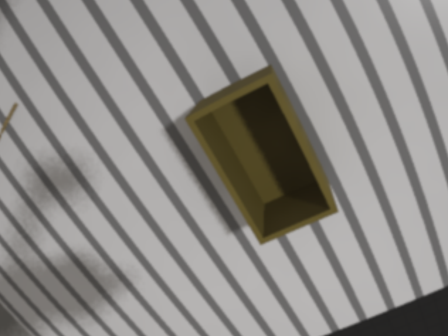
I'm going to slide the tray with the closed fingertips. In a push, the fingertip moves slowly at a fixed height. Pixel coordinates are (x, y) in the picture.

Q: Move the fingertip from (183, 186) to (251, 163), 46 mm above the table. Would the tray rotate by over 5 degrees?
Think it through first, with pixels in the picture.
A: In the picture, it goes mostly right.
The center of mass is at (265, 149). Projected to the push's height, it's at (265, 160).
The push's line passes through the center of mass.
Pushing right, through the center of mass, slides it with almost no turn.
Answer: No
